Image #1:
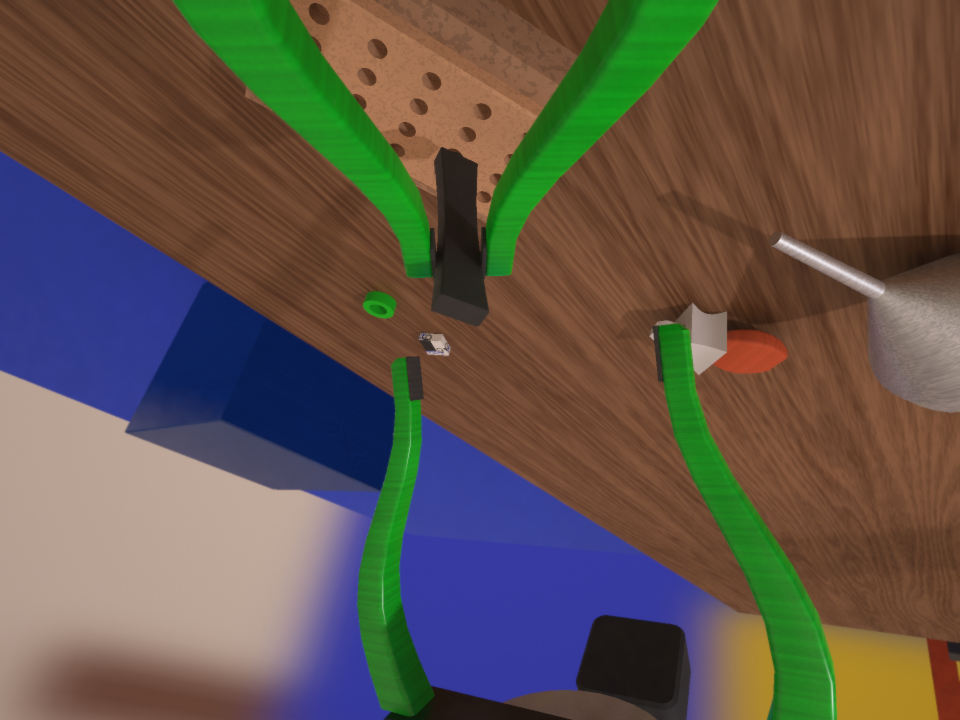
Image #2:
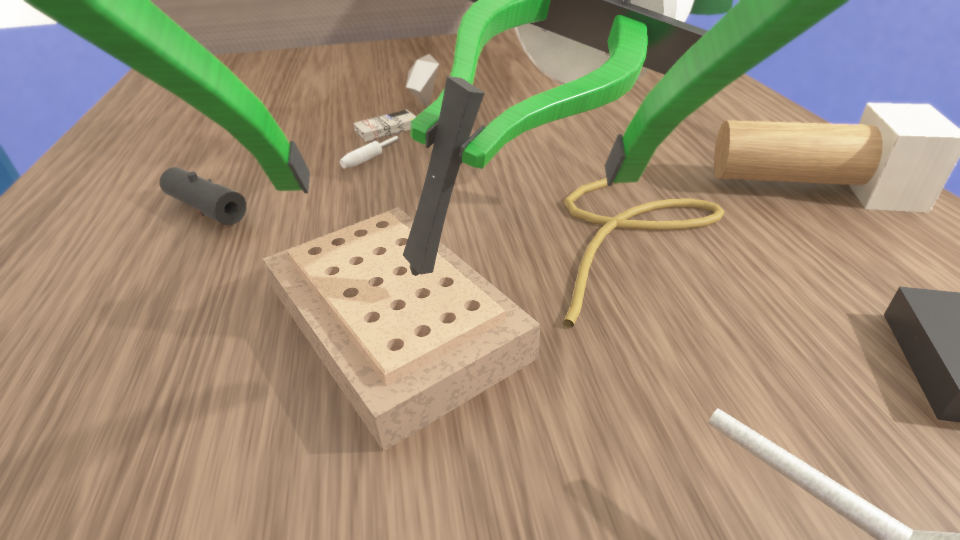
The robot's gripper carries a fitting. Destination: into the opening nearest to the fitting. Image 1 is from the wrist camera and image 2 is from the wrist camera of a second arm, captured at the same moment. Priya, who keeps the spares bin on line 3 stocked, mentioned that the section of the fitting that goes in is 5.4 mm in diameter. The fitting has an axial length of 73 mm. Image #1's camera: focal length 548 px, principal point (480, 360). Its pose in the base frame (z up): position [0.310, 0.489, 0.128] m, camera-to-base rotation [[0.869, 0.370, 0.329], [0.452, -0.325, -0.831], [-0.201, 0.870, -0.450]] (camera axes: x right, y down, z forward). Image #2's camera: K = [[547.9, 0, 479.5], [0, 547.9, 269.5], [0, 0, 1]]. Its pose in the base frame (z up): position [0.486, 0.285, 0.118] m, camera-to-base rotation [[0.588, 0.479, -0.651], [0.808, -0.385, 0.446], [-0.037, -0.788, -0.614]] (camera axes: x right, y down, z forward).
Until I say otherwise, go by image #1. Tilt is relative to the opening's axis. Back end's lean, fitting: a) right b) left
a
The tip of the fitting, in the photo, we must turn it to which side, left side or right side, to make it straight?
right
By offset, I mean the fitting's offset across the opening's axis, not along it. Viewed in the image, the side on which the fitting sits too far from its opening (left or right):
Left
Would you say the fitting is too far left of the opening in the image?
Yes
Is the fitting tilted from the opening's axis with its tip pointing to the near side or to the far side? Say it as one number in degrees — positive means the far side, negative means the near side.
+17
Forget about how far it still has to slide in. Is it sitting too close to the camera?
No
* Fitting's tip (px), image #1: (455, 155)
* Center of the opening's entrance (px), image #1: (467, 134)
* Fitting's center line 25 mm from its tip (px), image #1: (456, 198)
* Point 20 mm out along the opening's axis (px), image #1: (453, 177)
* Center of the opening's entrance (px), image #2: (422, 293)
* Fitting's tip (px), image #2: (414, 273)
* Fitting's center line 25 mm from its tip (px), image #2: (430, 216)
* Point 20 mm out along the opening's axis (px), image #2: (416, 251)
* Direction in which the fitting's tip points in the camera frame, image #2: [-0.28, 0.81, 0.51]
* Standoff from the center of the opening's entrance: 10 mm
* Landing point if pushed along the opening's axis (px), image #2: (417, 292)
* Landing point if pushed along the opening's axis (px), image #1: (461, 135)
